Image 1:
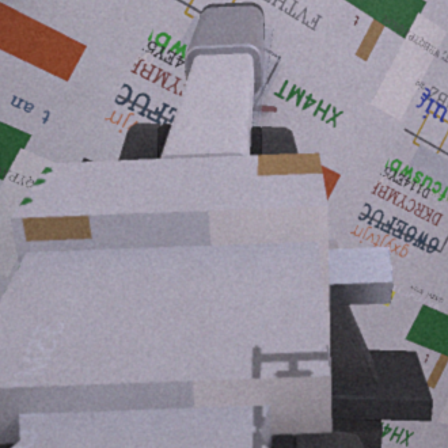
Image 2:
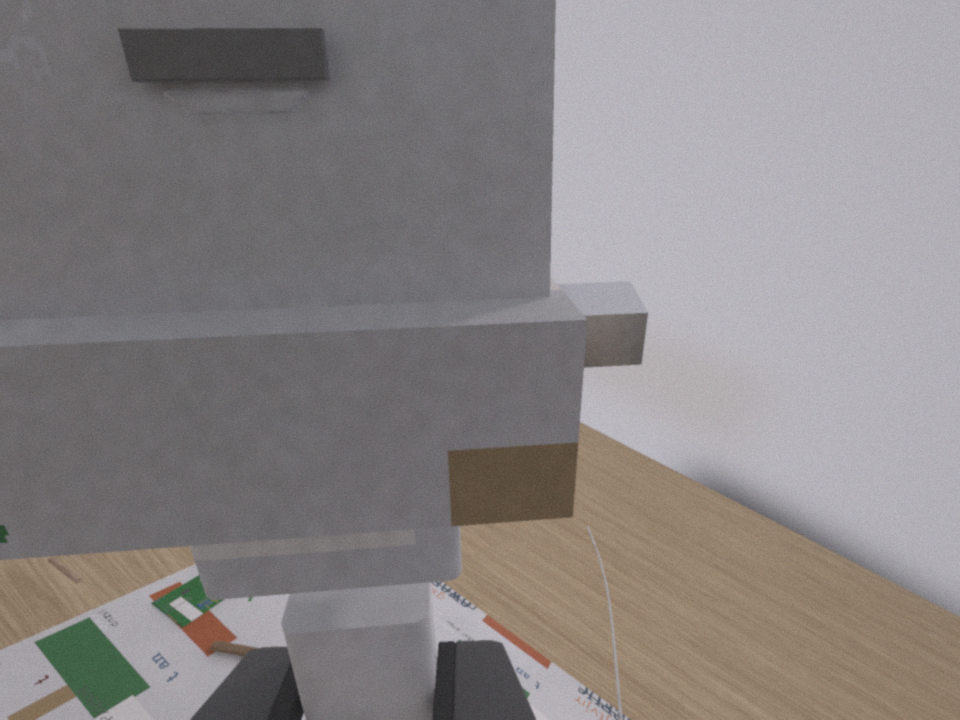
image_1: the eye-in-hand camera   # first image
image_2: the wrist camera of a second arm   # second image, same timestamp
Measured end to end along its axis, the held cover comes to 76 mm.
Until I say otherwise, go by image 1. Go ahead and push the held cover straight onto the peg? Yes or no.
Yes. It's lined up and straight, so guide it straight on.

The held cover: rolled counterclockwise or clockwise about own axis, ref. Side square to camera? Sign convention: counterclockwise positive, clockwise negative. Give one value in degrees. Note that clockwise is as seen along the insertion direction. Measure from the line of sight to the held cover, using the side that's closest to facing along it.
14
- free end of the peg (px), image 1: (204, 177)
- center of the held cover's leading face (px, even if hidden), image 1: (198, 204)
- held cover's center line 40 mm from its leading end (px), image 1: (165, 373)
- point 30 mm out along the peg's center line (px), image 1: (186, 274)
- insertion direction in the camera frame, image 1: [-0.01, -0.33, 0.94]
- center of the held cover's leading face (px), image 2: (348, 525)
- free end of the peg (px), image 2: (360, 590)
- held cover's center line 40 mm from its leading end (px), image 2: (284, 118)
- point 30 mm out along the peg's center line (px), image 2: (323, 354)
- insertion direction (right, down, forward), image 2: [0.02, 0.91, 0.41]
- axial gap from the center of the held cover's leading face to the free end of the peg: 9.7 mm
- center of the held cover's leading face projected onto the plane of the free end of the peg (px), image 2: (359, 590)
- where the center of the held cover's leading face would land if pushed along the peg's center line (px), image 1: (203, 177)
